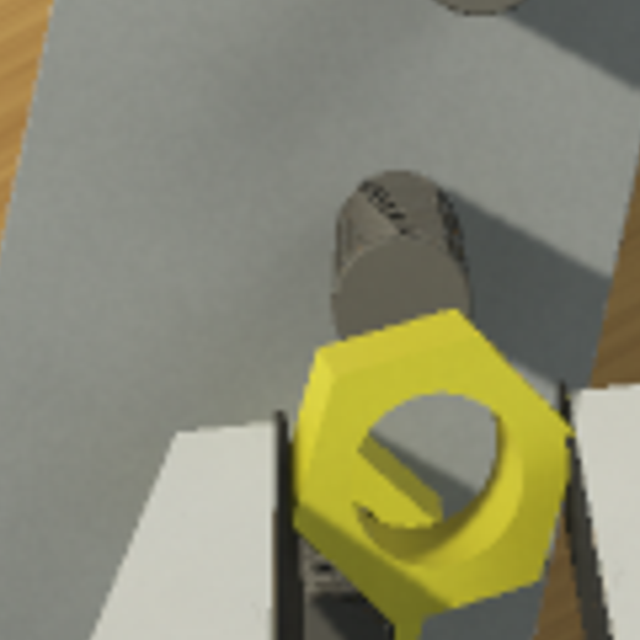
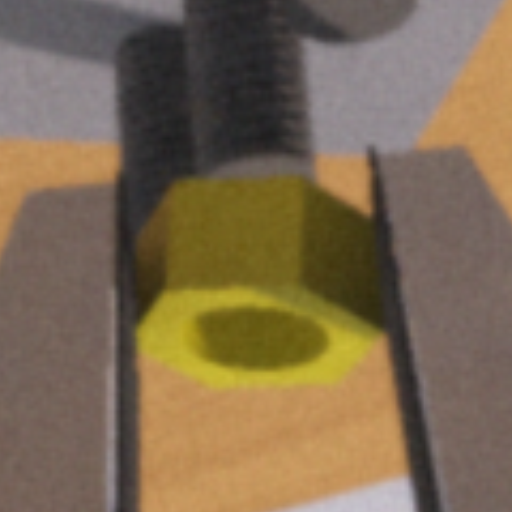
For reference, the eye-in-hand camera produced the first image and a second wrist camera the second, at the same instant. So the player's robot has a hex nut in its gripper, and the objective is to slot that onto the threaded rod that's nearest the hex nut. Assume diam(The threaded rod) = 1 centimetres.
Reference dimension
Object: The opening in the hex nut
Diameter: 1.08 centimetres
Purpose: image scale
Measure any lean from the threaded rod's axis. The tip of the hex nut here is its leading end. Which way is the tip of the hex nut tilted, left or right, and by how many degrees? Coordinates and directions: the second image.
Right, 8 degrees

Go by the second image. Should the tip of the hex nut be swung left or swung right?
It should be swung left.

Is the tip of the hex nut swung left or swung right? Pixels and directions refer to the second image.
It's swung right.

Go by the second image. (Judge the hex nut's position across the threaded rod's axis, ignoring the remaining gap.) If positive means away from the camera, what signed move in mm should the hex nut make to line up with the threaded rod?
+8 mm
